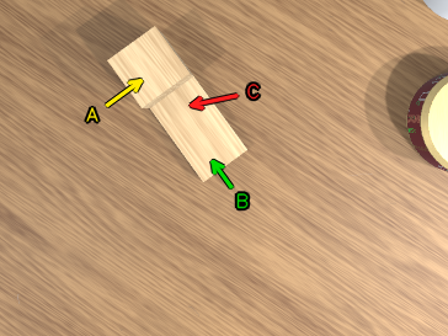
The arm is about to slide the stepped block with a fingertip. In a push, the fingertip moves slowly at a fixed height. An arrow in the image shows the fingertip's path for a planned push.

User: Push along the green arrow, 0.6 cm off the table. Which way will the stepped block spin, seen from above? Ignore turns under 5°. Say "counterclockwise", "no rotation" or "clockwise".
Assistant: no rotation
